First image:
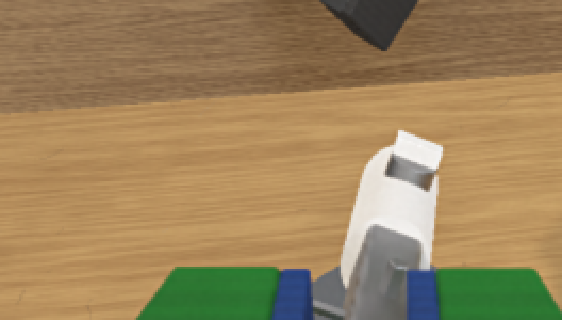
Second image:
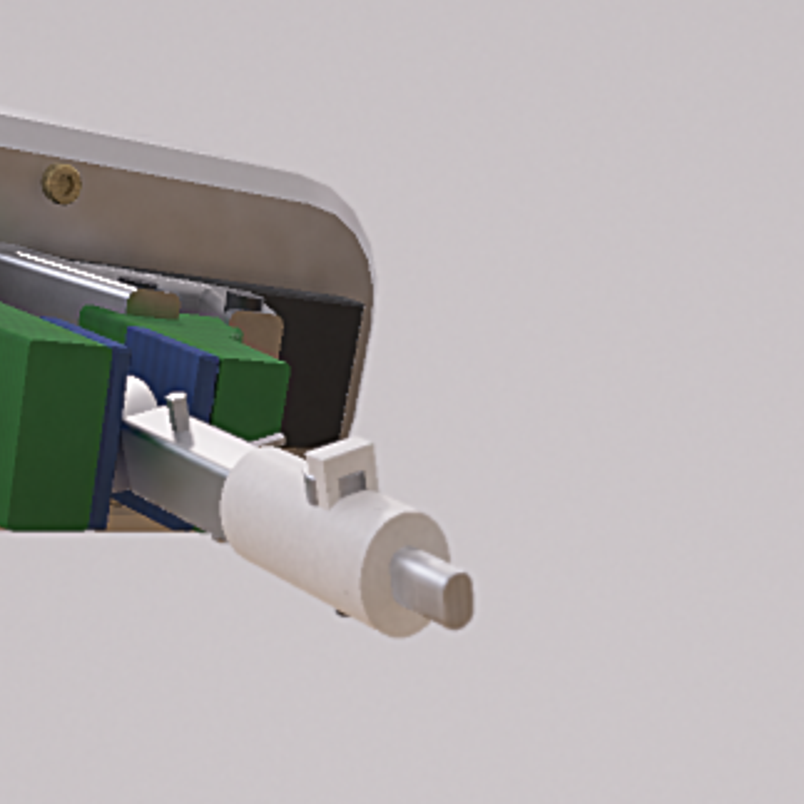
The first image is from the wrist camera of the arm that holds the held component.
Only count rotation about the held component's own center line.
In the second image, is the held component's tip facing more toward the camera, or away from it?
toward
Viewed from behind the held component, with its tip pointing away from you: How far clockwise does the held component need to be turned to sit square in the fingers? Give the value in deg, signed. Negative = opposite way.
-19.5
